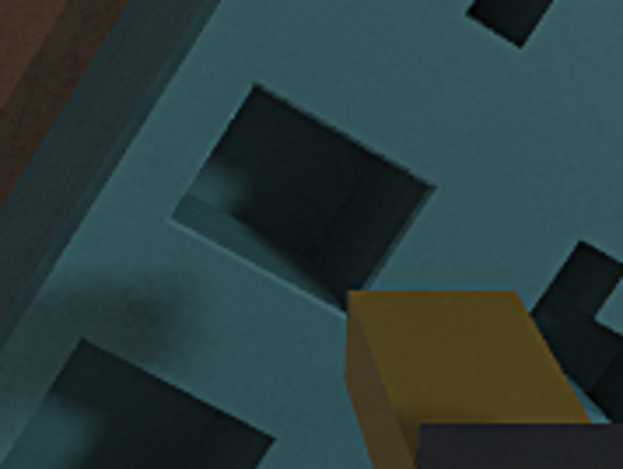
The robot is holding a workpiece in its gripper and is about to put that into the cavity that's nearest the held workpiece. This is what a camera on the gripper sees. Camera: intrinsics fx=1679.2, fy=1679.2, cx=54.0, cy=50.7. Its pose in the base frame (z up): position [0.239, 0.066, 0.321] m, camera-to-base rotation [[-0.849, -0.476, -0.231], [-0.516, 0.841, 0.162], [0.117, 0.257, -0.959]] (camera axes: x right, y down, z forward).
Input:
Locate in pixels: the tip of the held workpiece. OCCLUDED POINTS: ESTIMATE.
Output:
[427, 332]
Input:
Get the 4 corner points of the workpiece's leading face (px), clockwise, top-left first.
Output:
[353, 292], [507, 292], [500, 370], [348, 370]
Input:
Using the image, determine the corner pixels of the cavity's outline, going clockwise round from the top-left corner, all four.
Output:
[255, 86], [431, 187], [346, 315], [170, 219]
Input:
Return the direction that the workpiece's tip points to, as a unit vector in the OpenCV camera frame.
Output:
[0.00, -0.31, 0.95]
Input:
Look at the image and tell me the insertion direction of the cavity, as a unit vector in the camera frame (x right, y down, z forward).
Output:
[-0.12, -0.26, 0.96]
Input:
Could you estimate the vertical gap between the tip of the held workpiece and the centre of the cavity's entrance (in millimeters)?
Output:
23 mm
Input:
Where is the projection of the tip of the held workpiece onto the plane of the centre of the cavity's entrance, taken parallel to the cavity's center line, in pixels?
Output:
[357, 243]
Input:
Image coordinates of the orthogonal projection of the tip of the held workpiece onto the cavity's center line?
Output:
[364, 286]
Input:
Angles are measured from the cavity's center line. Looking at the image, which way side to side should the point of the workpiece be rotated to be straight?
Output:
Left
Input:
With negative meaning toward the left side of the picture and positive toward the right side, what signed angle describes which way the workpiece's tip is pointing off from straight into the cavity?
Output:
+6.7°
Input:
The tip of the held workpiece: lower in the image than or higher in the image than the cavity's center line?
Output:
Lower
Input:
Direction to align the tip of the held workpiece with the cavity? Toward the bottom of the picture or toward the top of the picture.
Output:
Up
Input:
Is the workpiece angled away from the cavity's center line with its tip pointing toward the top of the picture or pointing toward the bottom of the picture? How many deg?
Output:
Up, 3.3 degrees
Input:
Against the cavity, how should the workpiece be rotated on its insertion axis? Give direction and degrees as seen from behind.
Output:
Clockwise 31.5°
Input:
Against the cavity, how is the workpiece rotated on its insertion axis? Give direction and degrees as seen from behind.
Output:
Anticlockwise 31.5°
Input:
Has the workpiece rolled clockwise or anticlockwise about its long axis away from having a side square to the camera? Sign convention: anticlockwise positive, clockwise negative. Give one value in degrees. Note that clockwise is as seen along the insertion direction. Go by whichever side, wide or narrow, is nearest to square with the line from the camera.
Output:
-25.2
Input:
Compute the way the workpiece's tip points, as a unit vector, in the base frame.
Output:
[-0.07, -0.11, -0.99]
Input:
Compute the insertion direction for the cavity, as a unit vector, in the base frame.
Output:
[0.00, 0.00, -1.00]
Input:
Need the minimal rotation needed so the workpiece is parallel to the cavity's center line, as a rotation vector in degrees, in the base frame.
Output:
[6, -4, 0]
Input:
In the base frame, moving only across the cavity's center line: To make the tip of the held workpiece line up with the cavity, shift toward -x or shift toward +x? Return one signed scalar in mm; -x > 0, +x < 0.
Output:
-8
